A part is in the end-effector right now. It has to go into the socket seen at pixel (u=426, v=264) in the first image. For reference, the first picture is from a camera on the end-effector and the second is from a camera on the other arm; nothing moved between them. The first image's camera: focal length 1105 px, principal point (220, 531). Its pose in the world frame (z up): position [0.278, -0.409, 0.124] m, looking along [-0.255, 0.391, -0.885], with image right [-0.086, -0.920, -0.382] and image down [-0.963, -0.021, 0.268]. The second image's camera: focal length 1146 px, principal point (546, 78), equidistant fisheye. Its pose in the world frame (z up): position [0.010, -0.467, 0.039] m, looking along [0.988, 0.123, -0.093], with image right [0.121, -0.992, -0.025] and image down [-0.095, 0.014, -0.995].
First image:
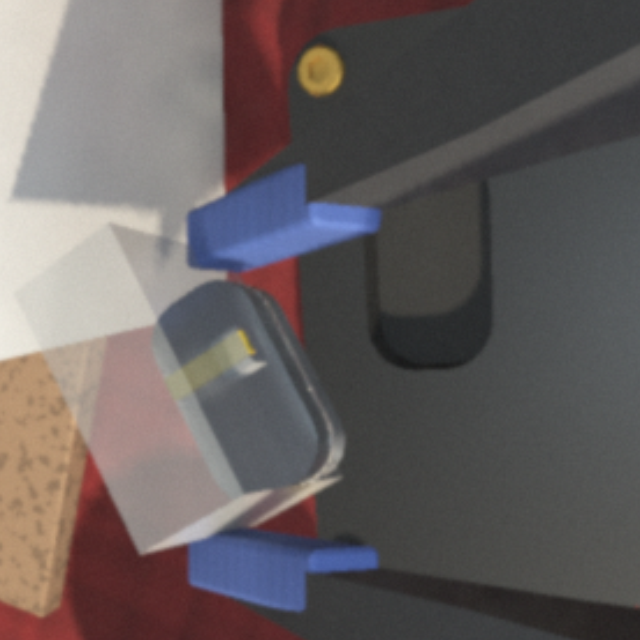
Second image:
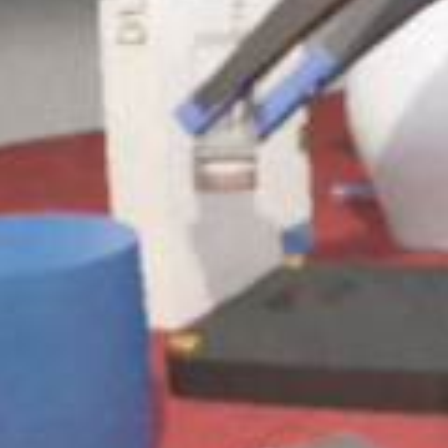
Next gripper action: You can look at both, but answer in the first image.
Tilt the part's back end 10 deg toward the bottom of the picture, pivoting on its leading end. Roll it 28 deg clockwise, as seen from its back end. Shift the part 8.9 mm toward the top of the picture and 18.3 mm nearer to the camera. Then slide it straight in.
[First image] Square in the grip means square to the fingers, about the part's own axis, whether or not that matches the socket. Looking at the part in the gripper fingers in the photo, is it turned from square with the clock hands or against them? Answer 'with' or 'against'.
against
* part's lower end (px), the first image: (267, 392)
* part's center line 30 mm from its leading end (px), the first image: (154, 390)
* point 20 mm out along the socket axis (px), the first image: (393, 272)
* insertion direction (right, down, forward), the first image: [0.38, -0.27, 0.88]
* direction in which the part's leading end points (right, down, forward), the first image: [0.44, -0.11, 0.89]
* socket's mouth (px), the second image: (309, 294)
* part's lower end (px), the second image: (224, 191)
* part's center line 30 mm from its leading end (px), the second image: (219, 65)
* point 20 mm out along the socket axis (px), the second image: (304, 216)
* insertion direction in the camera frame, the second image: [0.03, 1.00, 0.09]
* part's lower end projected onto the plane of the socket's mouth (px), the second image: (233, 307)
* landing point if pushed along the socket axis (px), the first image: (332, 362)
